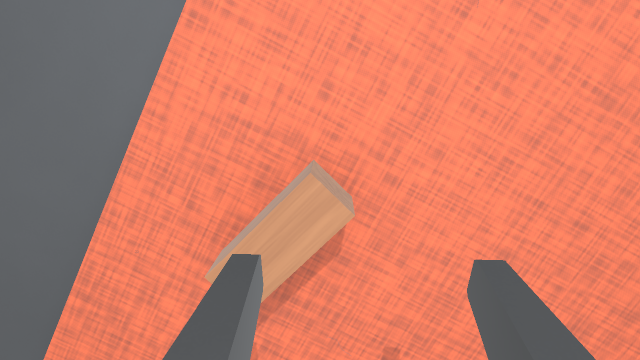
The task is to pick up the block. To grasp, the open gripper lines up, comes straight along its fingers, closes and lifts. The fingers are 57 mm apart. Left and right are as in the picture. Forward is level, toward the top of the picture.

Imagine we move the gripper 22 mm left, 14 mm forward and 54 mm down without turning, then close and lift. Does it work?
No

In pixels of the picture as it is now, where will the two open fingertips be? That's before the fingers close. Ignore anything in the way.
(228, 175) and (371, 177)
